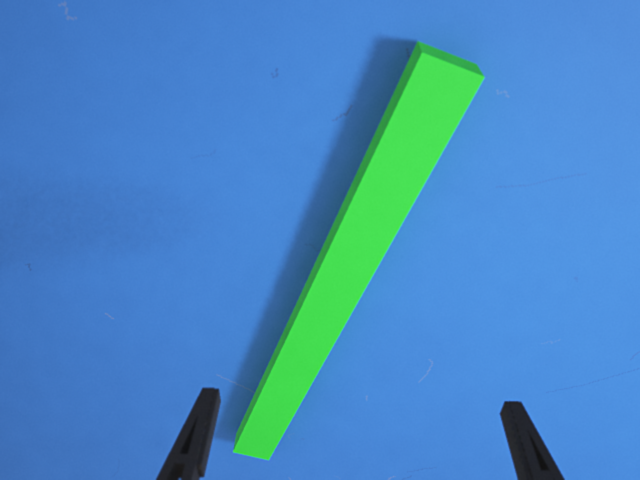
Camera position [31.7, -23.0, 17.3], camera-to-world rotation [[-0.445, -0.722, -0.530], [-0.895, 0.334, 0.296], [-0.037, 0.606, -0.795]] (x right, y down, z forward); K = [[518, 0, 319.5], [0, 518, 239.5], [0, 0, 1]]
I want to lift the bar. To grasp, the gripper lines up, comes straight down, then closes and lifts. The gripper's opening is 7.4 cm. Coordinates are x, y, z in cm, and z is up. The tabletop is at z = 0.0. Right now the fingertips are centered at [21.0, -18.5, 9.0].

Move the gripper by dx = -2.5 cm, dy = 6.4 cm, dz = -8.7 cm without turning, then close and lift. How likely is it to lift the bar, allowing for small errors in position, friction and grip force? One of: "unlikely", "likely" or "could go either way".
unlikely
